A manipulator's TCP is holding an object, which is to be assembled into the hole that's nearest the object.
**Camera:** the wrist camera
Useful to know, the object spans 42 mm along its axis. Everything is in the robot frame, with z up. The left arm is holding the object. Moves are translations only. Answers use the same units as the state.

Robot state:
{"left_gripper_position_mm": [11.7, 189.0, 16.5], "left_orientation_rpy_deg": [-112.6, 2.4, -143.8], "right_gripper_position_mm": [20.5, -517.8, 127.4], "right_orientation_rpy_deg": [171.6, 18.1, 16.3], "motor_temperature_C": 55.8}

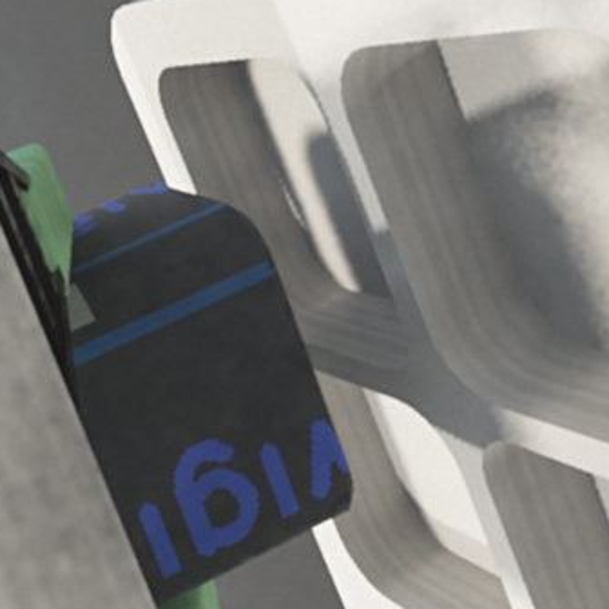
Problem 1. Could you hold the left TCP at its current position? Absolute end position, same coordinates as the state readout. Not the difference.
[11.7, 189.0, 16.5]
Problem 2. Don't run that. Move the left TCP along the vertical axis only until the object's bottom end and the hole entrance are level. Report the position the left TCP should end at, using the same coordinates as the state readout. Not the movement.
[11.7, 189.0, 7.8]
